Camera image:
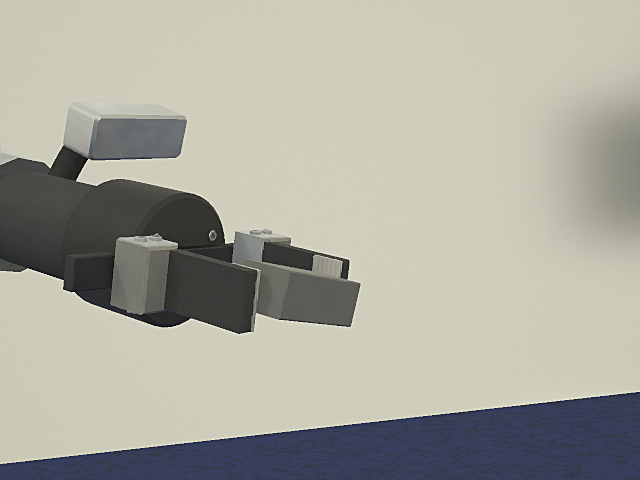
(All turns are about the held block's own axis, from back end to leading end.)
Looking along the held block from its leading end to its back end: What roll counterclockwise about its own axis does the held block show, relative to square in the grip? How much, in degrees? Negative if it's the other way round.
-10
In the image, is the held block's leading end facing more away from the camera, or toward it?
toward
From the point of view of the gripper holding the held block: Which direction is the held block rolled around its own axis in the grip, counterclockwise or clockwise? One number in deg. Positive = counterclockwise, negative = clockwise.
10
